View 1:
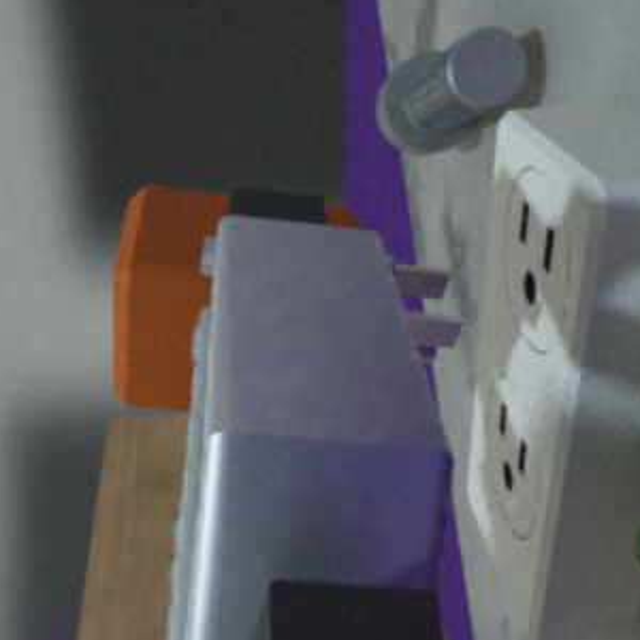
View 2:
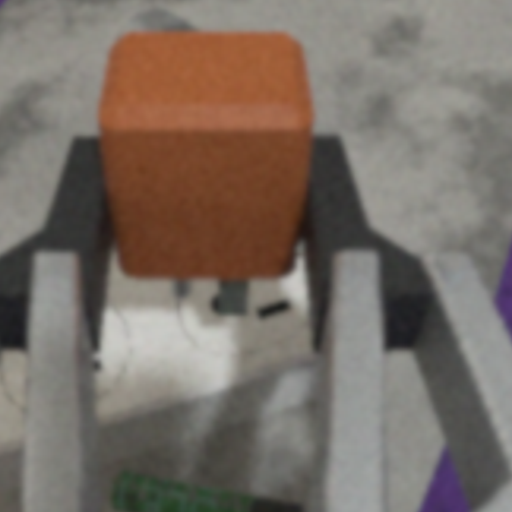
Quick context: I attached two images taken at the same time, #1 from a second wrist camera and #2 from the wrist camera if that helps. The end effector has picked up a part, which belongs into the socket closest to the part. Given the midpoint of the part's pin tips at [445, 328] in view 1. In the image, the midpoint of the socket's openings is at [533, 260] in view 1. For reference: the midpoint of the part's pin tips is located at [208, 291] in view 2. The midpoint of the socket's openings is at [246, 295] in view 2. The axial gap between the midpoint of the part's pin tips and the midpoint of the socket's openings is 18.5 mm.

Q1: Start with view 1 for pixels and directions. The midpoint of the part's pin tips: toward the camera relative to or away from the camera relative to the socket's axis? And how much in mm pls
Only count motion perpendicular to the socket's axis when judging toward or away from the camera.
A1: toward, 4 mm
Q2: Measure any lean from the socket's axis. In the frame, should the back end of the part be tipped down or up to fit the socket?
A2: down
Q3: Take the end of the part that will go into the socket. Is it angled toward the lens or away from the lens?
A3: Away from the lens
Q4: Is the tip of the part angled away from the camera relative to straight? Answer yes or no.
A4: yes
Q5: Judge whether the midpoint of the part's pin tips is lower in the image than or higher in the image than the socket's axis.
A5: lower
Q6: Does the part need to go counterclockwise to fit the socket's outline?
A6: Yes
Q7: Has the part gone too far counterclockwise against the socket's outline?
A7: No
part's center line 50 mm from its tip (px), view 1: [175, 301]
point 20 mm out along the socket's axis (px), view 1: [428, 268]
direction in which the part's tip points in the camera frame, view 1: [0.99, 0.10, 0.08]
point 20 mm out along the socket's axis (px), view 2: [232, 246]
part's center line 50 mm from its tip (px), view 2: [206, 111]
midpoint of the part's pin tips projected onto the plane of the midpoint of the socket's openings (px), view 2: [223, 334]
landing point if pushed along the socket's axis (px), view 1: [544, 320]
